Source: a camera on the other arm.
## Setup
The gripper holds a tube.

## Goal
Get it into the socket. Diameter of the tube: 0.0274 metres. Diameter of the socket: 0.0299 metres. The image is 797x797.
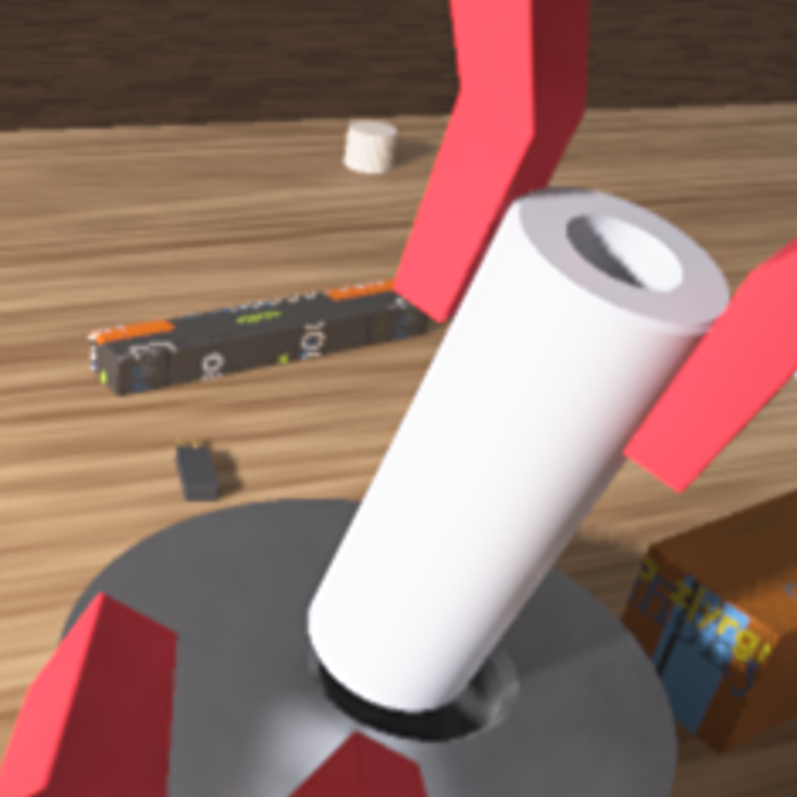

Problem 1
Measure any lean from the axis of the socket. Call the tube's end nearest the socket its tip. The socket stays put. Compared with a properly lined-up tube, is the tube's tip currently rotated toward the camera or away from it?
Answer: The tip is rotated 7° away from the camera.
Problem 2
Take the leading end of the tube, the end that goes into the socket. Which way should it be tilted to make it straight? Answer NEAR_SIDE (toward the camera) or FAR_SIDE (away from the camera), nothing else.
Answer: NEAR_SIDE
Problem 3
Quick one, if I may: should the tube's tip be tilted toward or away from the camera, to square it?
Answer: Toward
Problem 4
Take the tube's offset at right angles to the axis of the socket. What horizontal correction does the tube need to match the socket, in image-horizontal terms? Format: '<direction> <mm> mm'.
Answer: right 4.3 mm
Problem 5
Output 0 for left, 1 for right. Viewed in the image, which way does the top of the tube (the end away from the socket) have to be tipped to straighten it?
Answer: 0
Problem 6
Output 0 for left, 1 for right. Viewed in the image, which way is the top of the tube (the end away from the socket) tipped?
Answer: 1
